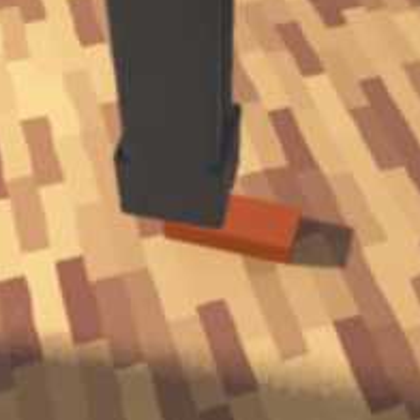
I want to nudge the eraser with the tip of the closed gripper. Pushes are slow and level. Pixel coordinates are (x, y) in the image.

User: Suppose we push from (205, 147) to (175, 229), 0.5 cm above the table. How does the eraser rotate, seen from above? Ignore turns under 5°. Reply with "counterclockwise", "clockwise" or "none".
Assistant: counterclockwise
